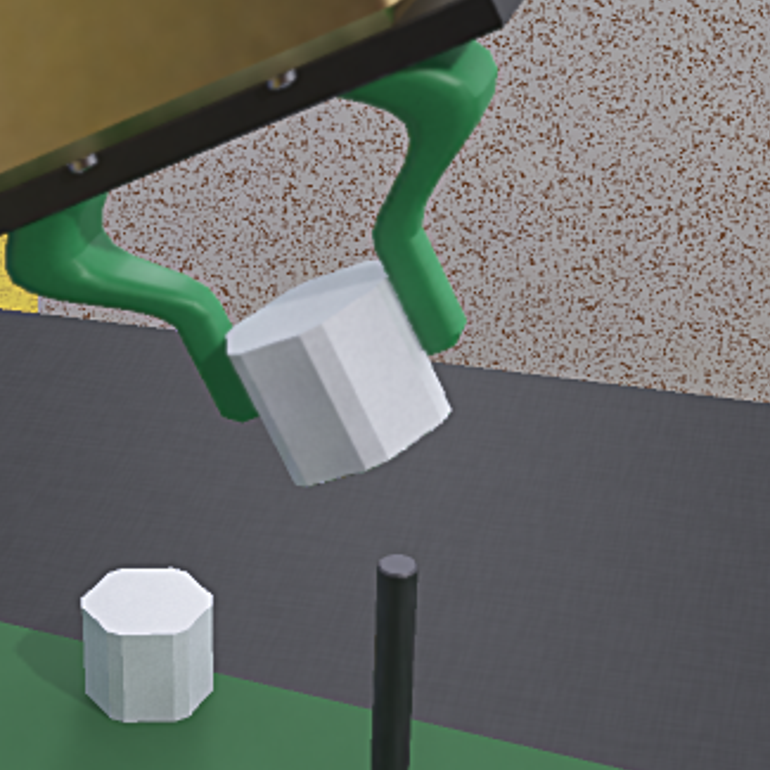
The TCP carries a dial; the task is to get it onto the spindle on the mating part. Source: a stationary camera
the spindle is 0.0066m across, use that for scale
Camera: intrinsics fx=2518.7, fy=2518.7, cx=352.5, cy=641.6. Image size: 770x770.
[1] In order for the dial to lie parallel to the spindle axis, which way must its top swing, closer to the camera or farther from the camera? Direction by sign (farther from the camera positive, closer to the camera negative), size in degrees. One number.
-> -10
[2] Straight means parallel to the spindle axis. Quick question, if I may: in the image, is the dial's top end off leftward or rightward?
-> It is off 27° leftward.
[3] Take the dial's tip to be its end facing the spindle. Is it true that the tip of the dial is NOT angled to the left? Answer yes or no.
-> yes
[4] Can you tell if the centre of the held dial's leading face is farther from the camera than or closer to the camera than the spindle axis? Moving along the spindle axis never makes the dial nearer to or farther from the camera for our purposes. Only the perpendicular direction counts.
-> Closer
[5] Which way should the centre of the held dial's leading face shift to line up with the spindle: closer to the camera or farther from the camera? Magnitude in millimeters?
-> Farther, 2 mm
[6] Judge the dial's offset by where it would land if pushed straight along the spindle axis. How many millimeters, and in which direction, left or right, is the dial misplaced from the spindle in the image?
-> 5 mm, left
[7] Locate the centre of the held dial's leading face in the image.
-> (371,439)
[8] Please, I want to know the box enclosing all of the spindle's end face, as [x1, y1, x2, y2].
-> [380, 554, 415, 573]
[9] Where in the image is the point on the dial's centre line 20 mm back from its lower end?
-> (314,325)
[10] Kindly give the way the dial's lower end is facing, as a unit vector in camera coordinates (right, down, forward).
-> [0.43, 0.83, 0.36]
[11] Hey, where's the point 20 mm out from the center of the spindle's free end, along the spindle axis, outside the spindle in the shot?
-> (402,455)
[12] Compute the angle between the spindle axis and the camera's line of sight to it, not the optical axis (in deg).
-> 57 degrees
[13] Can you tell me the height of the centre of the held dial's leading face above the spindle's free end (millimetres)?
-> 24 mm
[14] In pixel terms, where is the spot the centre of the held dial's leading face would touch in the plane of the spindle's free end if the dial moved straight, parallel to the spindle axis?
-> (367,569)
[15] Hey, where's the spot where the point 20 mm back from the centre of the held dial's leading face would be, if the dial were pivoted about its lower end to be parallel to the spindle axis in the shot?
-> (374,322)
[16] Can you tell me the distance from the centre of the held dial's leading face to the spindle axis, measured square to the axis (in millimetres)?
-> 5 mm
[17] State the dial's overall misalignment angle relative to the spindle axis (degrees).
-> 29 degrees
